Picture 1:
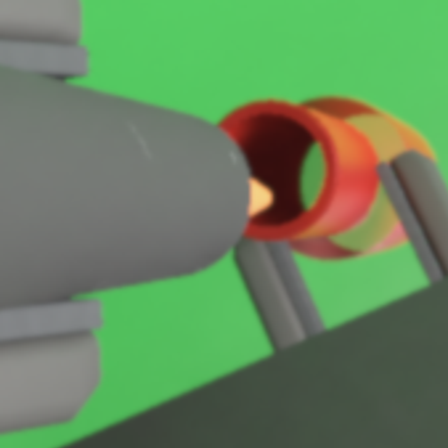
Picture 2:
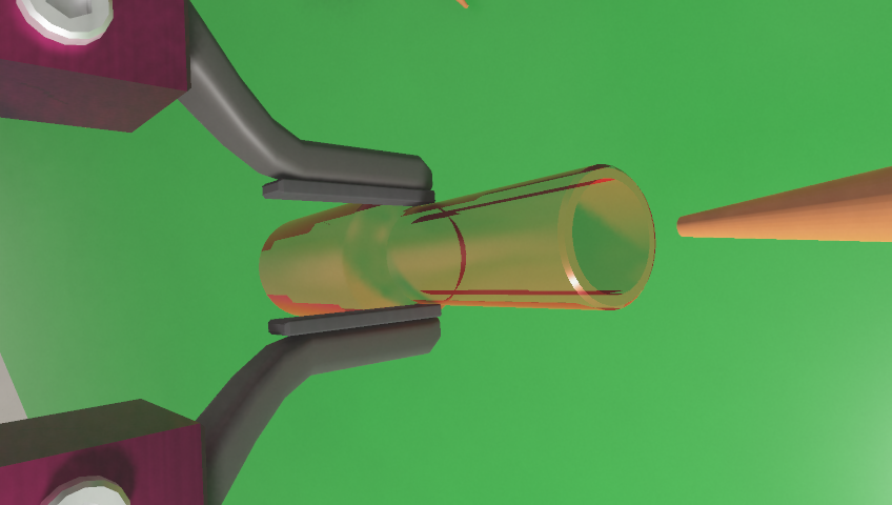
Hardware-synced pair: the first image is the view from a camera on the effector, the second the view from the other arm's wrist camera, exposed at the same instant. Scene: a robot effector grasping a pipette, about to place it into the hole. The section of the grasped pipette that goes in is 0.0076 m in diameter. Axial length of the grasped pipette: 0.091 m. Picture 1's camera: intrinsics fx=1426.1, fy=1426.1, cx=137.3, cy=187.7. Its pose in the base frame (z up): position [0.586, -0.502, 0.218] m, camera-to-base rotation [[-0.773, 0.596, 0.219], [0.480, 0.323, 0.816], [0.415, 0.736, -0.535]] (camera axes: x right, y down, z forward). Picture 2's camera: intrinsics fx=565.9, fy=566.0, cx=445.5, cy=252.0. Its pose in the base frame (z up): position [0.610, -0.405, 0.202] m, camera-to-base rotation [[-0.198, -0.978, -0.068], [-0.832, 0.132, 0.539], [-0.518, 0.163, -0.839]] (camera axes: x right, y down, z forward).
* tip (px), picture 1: [261, 197]
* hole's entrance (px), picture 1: [267, 170]
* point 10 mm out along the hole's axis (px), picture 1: [244, 167]
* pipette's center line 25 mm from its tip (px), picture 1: [188, 195]
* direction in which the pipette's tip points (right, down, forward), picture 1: [0.28, 0.01, 0.96]
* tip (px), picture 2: [682, 226]
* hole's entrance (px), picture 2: [613, 236]
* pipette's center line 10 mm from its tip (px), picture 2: [837, 210]
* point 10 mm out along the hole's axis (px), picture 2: [722, 225]
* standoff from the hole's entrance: 8.6 mm
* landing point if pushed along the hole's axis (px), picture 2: [591, 236]
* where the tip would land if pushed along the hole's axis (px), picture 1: [280, 198]

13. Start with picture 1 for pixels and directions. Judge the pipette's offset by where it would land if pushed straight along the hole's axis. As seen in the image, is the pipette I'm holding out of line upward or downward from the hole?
downward

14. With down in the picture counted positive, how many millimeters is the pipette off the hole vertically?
2.6 mm

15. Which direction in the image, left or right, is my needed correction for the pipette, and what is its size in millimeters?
Left, 1.2 mm

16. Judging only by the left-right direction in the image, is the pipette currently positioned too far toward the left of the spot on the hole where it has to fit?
No
